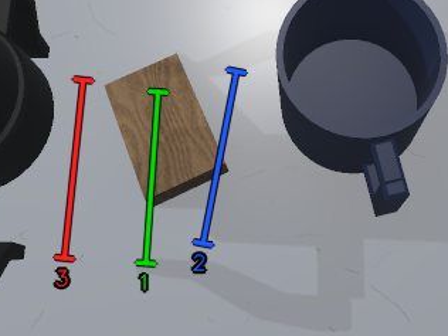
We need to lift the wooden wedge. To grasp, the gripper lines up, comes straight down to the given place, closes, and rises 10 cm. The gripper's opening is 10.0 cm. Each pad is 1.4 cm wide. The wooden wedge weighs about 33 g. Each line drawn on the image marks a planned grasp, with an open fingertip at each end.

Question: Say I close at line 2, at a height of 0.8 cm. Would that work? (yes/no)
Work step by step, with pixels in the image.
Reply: Open fingertips: [203, 243] and [236, 71]
Way in: clear.
The fingers overlap it by 1.9 cm from their tips.
They meet a corner or a slope.
That's too steep for friction to hold.
Answer: no
